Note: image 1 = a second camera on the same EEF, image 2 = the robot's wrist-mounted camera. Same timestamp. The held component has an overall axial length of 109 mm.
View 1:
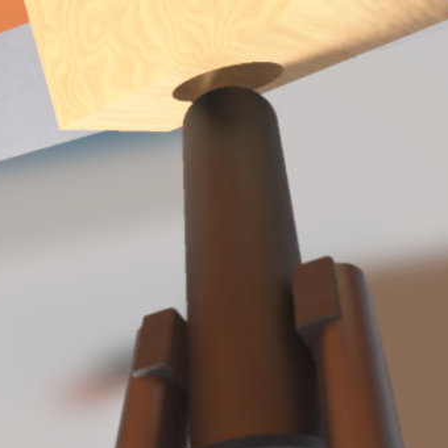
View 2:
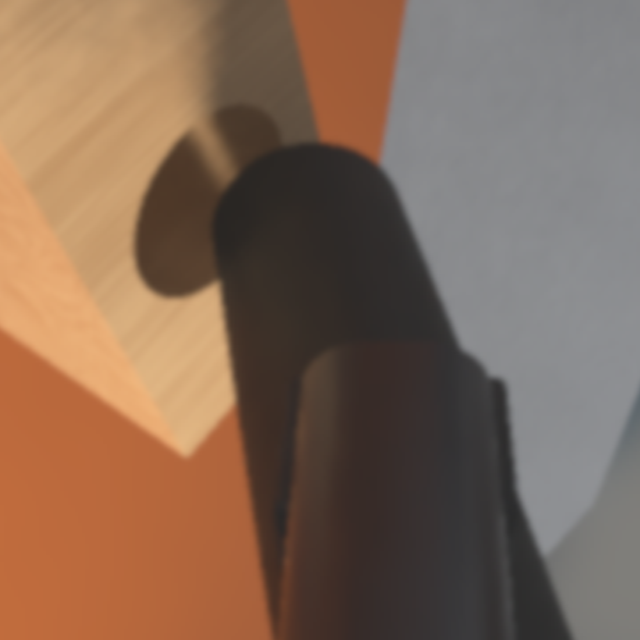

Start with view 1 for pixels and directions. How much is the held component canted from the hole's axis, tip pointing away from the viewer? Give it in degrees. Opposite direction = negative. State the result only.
42
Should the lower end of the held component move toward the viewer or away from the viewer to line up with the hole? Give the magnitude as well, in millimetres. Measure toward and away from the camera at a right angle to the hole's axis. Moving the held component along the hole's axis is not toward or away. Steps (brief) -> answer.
View 1: tip at x=230, y=125, hole at x=227, y=83
View 2: tip at x=306, y=220, hole at x=211, y=203
Let g be the gap along the axis, d the offset away from view 1's camera, and s the offset to the right in view 1
s ≈ -2.0 mm
In view 1 it looks 12.0 mm out along the axis: 0.97 g + 0.24 d = 12.0
In view 2 it looks -4.9 mm across the axis (down is positive): -0.5 d - 0.86 s = -4.9
Solving: g = 9.1 mm, d = 13.2 mm
Answer: 13.2 mm toward
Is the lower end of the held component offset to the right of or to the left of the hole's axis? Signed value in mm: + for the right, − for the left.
-2.0
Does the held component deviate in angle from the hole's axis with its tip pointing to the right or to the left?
right
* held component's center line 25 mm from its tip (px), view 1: x=235, y=181
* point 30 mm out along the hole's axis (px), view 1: x=249, y=187
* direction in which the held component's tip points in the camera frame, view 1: [-0.08, -0.86, 0.50]
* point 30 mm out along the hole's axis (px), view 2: x=364, y=287
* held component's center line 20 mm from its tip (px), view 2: x=324, y=289
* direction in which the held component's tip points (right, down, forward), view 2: [-0.19, -0.74, 0.64]
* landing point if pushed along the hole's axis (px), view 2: x=263, y=197
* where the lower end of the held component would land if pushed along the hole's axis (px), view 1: x=223, y=95
